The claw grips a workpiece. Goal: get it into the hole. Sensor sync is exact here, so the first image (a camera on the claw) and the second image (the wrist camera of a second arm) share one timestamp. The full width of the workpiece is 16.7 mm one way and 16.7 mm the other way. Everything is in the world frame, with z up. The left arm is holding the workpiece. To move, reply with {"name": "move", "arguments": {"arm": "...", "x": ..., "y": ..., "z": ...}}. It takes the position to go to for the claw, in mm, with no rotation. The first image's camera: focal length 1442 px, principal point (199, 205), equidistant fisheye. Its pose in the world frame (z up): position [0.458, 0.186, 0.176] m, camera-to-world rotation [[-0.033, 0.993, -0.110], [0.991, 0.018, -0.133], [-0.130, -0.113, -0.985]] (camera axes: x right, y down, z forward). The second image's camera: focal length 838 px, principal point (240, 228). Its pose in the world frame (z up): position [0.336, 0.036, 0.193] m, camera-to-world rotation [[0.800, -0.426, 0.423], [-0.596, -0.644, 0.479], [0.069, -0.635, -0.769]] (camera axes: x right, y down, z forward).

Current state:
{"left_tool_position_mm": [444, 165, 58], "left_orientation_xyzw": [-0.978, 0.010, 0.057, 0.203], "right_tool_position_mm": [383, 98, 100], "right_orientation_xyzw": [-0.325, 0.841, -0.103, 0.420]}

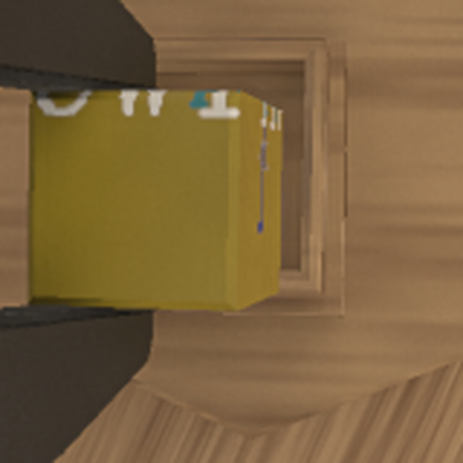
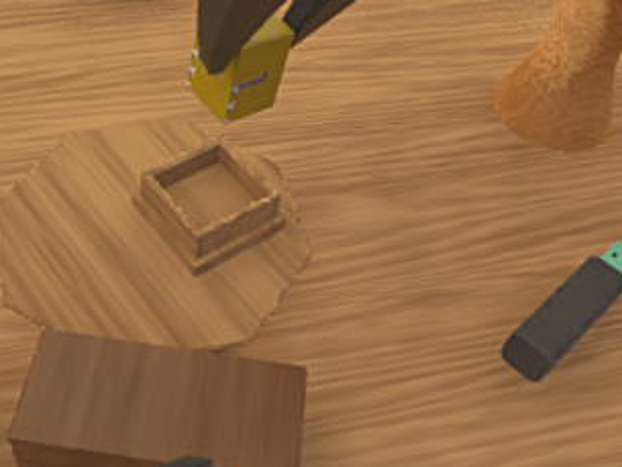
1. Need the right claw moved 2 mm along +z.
{"name": "move", "arguments": {"arm": "right", "x": 383, "y": 98, "z": 102}}
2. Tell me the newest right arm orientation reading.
[-0.325, 0.841, -0.103, 0.420]
